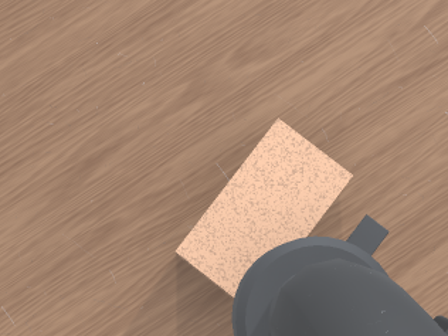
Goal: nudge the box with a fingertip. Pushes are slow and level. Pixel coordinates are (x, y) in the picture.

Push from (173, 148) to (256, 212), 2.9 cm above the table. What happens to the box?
It slides along with almost no turn.
